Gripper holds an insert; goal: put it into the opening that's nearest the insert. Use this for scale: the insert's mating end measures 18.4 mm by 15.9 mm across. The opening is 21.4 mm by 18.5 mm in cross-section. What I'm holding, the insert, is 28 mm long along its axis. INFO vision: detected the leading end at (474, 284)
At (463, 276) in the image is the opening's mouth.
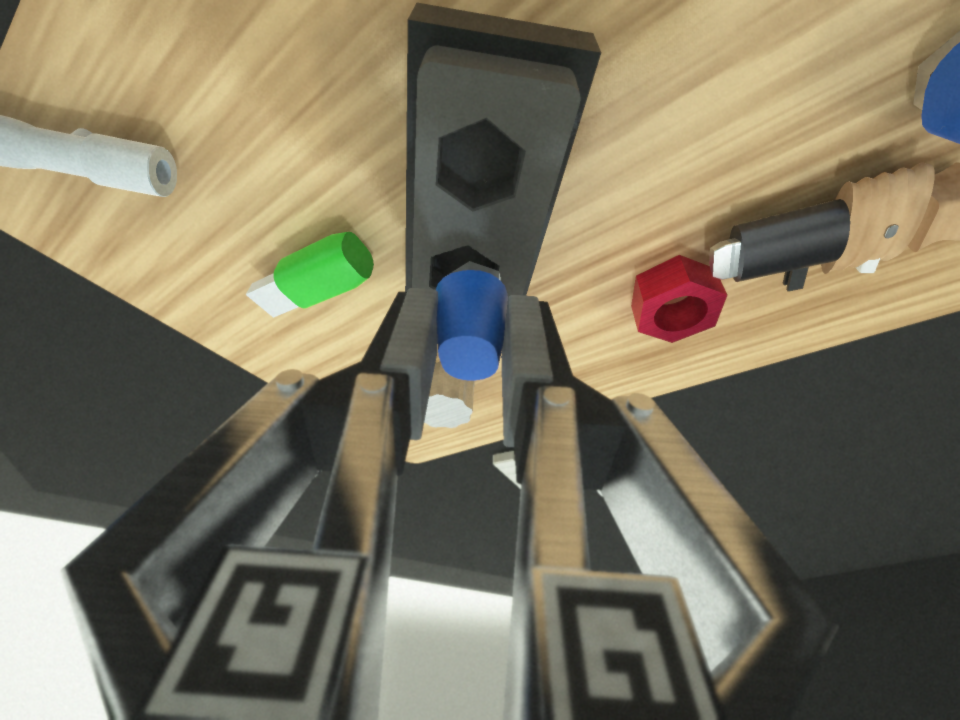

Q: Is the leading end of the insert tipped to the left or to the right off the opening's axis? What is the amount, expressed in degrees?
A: 0°
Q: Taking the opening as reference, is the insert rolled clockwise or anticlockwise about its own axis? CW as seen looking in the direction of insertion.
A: Anticlockwise
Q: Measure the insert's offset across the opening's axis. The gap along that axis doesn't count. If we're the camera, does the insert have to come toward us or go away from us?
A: toward us
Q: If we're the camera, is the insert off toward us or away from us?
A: away from us
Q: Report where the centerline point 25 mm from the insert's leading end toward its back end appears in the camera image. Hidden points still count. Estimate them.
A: (469, 349)
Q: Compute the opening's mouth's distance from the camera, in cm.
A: 12.6 cm
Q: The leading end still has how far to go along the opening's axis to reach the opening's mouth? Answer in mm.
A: 0 mm
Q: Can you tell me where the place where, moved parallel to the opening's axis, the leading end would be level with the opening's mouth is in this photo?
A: (474, 284)
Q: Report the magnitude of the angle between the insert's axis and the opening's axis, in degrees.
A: 0°
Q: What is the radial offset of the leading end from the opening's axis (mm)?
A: 4 mm
